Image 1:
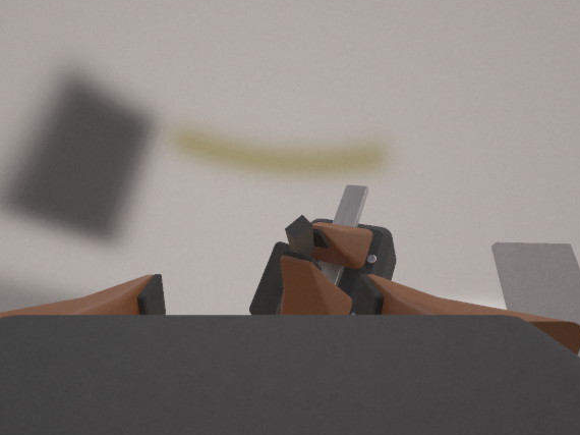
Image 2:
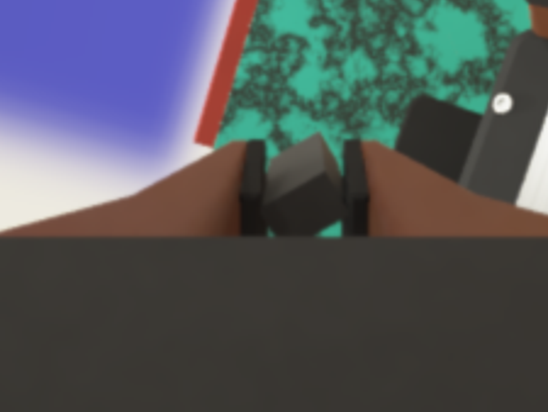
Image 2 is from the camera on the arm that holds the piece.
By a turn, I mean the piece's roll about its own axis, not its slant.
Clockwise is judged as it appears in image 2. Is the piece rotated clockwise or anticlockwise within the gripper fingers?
Anticlockwise

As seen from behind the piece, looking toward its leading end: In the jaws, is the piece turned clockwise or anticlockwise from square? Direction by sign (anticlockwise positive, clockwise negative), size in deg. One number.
30

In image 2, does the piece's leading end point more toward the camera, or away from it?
Away
